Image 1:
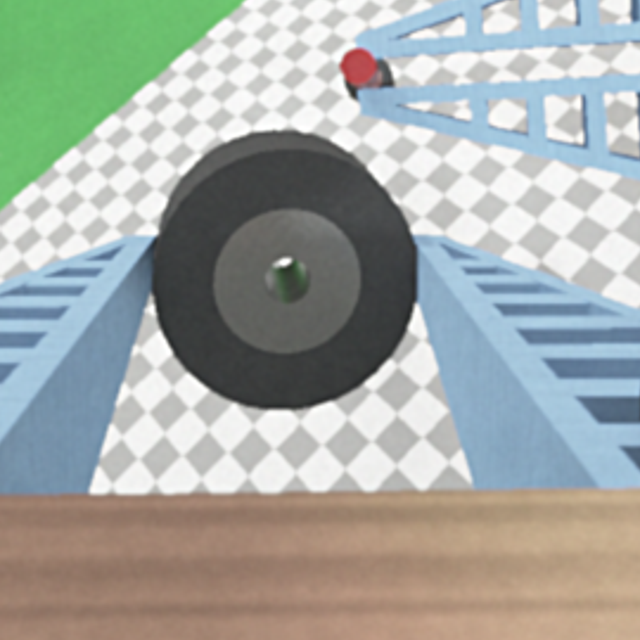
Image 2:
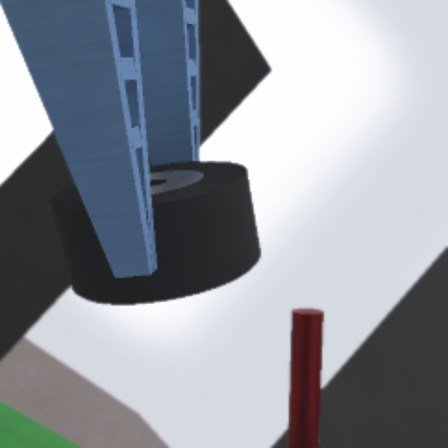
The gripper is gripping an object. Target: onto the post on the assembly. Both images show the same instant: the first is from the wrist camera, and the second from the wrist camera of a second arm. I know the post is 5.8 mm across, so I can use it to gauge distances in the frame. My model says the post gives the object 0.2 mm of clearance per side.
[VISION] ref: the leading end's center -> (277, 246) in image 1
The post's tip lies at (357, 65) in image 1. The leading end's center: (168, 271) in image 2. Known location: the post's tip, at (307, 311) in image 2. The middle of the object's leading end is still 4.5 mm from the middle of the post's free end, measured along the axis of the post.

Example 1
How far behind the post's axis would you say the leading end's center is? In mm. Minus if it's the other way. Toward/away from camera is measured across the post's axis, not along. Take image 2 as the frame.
+15.8
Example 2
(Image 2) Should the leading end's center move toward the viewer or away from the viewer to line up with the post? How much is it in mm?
toward, 15.8 mm
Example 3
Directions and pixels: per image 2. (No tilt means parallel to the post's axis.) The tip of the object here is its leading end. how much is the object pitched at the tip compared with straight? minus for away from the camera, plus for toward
-10°
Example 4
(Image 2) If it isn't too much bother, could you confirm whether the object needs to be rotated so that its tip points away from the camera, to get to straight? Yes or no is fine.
No
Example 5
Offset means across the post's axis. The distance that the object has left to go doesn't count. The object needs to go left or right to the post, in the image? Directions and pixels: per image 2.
Right
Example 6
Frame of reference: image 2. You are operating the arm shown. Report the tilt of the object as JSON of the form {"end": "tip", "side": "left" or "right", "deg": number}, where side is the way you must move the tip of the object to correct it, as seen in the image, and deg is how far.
{"end": "tip", "side": "left", "deg": 10}
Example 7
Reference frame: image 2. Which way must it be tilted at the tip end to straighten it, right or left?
left
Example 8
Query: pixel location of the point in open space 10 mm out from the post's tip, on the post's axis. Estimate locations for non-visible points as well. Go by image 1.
(354, 61)
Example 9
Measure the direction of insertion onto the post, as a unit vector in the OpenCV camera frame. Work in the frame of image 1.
[0.09, 0.06, 0.99]
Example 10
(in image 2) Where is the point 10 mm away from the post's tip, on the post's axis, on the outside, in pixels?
(309, 256)
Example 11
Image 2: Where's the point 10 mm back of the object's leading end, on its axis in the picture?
(158, 221)
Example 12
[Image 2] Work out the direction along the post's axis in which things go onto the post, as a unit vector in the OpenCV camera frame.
[-0.04, 0.98, 0.20]
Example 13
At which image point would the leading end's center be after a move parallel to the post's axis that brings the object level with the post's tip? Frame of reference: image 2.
(168, 293)
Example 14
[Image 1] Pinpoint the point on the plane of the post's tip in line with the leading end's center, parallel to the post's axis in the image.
(280, 242)
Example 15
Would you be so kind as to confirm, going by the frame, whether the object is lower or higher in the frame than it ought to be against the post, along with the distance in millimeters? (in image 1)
Lower, 28.0 mm
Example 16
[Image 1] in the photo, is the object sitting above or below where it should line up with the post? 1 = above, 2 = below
2
